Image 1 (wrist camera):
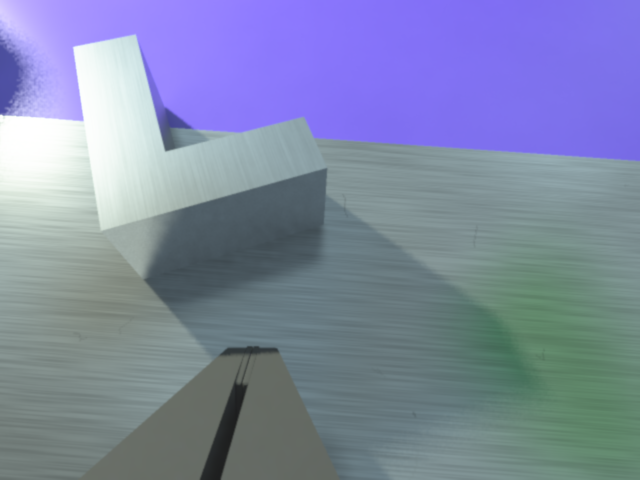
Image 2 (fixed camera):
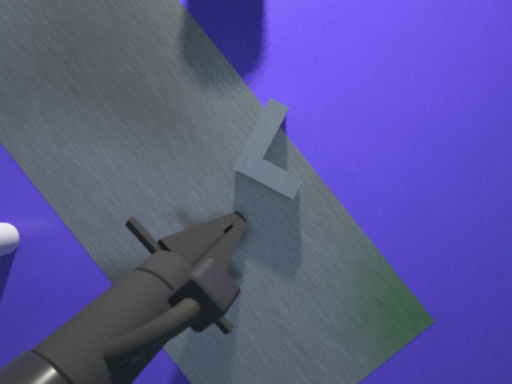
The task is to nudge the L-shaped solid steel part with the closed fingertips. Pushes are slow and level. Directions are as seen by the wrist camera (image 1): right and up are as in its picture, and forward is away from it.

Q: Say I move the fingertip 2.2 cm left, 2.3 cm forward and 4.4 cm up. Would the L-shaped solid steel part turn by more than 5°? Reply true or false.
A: false

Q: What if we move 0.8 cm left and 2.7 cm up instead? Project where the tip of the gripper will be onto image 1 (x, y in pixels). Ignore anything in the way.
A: [227, 282]

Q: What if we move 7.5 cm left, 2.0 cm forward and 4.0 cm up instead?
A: [46, 239]
